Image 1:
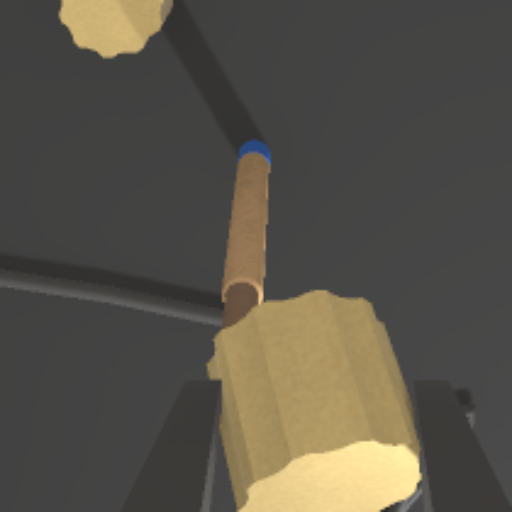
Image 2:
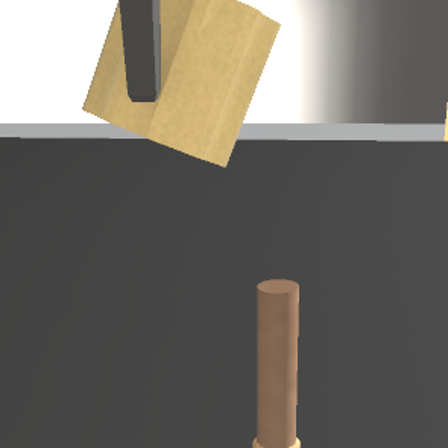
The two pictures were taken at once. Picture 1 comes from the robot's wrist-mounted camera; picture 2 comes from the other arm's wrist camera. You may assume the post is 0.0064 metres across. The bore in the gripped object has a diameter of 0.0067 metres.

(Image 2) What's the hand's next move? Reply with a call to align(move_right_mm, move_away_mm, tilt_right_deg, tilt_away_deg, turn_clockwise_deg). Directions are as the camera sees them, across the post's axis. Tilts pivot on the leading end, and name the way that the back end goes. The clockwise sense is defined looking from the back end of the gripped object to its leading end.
align(18.7, -12.4, -23, -10, 0)
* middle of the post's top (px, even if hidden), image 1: (235, 379)
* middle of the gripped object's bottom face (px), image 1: (296, 348)
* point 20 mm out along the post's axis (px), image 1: (229, 459)
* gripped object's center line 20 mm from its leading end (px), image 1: (332, 479)
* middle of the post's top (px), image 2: (278, 286)
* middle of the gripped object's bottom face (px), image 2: (154, 138)
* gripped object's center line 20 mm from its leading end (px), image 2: (201, 7)
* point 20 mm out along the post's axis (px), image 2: (279, 153)
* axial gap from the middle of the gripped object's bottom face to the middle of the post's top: 20.5 mm
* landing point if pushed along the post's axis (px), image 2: (160, 264)
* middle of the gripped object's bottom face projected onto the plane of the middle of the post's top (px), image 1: (295, 273)
